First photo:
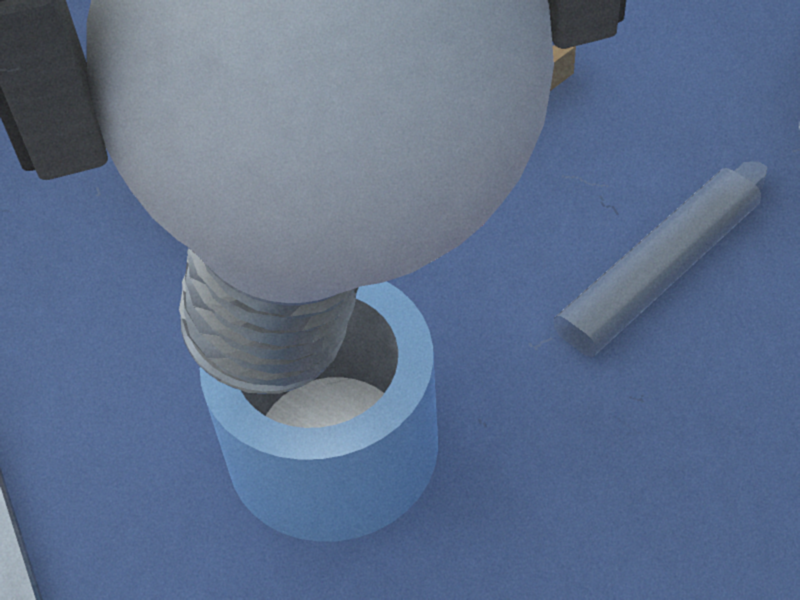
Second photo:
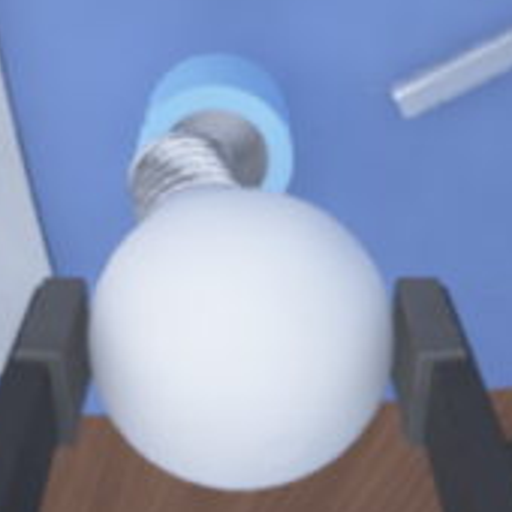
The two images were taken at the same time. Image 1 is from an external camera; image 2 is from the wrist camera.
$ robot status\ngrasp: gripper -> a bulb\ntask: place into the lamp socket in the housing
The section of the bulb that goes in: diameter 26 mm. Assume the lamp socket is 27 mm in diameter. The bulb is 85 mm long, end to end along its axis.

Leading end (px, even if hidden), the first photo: (260, 326)
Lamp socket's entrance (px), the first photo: (316, 357)
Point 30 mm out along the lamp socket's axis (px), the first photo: (294, 239)
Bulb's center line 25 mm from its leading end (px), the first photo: (283, 230)
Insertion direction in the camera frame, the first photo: [0.05, 0.61, 0.79]
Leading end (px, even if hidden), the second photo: (180, 175)
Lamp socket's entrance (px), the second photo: (214, 160)
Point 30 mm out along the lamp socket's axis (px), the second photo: (210, 215)
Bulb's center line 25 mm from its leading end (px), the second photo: (202, 235)
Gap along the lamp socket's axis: 11 mm
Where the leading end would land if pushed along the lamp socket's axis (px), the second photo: (183, 157)
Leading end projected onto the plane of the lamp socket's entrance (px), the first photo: (270, 366)
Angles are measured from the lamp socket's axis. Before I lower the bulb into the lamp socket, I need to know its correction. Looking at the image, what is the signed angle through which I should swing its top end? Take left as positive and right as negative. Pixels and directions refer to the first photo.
14°
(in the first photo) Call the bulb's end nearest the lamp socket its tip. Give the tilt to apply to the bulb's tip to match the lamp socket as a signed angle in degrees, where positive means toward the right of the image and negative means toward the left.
+14°
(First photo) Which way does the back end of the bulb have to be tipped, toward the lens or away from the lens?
Away from the lens
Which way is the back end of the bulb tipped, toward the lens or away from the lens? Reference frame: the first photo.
Toward the lens
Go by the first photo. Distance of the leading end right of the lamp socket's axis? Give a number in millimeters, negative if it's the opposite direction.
-8
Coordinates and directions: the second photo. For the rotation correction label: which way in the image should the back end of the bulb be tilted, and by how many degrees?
Left, 15°
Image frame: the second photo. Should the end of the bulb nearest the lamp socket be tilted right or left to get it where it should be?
right
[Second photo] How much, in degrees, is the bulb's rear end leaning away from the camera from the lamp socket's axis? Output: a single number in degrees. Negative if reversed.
+5
